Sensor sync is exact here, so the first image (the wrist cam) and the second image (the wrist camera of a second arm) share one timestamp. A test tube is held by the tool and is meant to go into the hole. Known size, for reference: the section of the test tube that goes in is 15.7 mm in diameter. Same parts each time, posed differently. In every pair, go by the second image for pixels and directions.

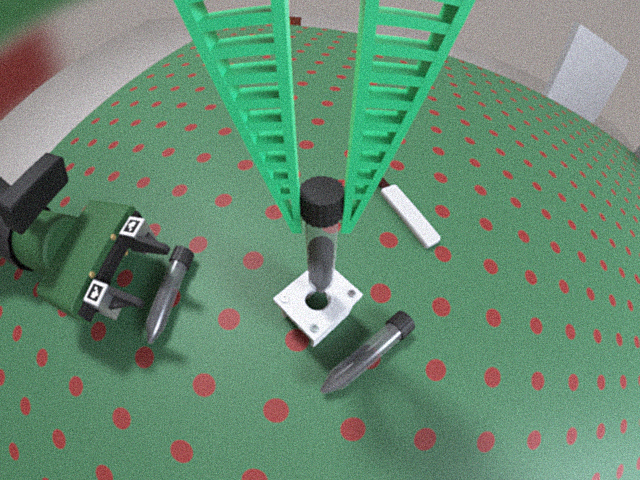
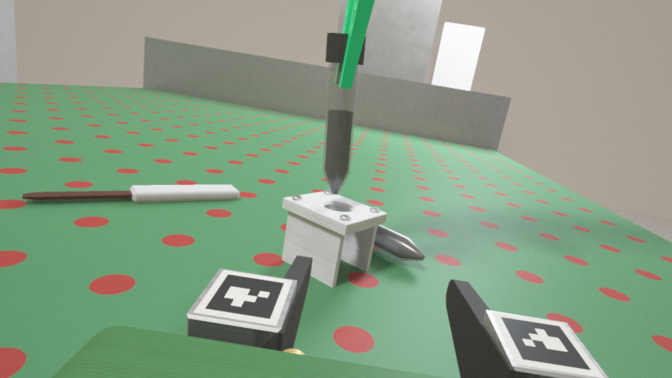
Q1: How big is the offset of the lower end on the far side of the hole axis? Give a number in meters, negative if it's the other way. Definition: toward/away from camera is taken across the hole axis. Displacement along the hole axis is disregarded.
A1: 0.0018
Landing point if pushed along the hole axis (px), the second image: (332, 204)
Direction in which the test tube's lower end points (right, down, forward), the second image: [-0.08, 0.94, 0.32]

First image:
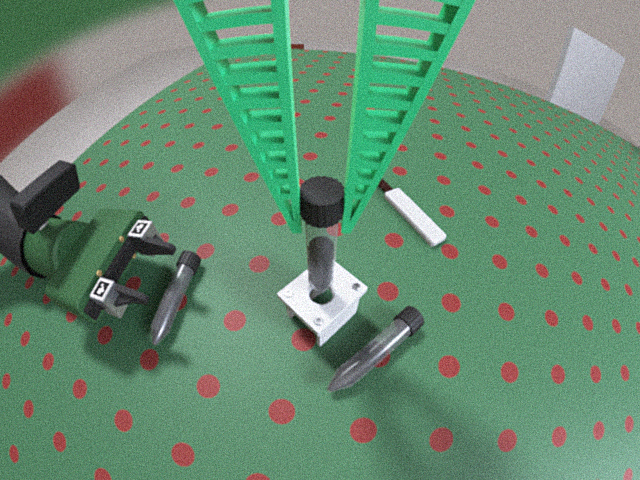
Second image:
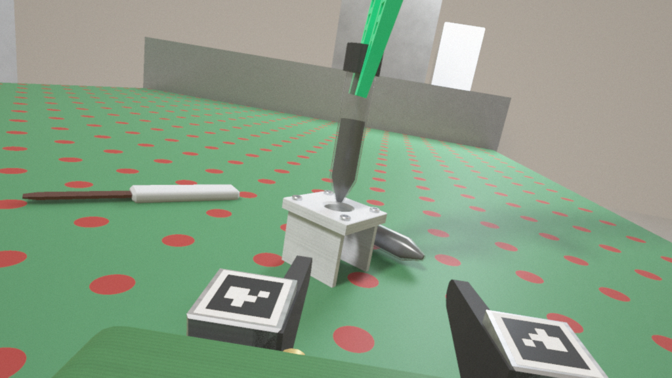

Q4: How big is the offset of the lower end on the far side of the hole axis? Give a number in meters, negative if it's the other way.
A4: 0.0000
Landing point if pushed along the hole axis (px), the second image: (338, 206)
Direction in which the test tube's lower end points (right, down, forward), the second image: [-0.16, 0.95, 0.25]
